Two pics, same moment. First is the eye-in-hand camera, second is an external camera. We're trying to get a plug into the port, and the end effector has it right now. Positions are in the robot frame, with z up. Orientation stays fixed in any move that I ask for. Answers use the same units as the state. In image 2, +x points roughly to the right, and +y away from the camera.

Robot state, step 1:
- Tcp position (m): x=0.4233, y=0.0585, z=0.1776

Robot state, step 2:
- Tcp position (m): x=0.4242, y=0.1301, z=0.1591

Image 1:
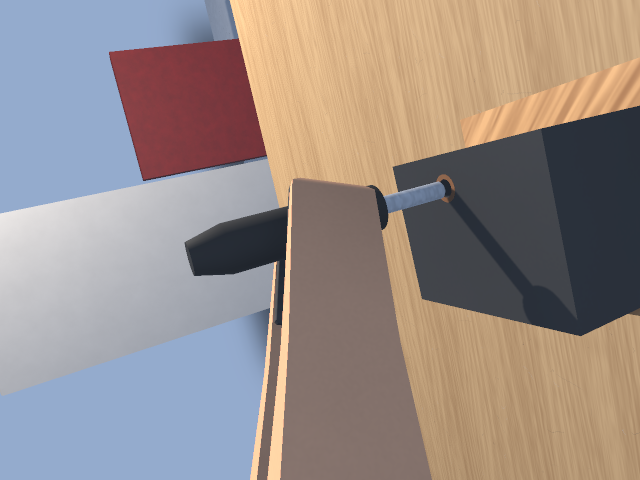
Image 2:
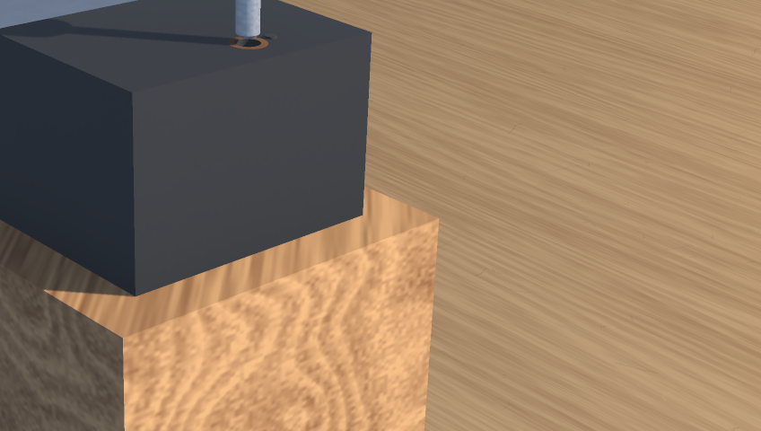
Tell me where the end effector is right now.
x=0.4242, y=0.1301, z=0.1591
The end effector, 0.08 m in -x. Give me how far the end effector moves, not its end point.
x=-0.0800, y=0.0000, z=0.0000
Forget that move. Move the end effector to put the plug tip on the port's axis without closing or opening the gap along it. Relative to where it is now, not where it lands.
x=0.0000, y=0.0000, z=0.0000
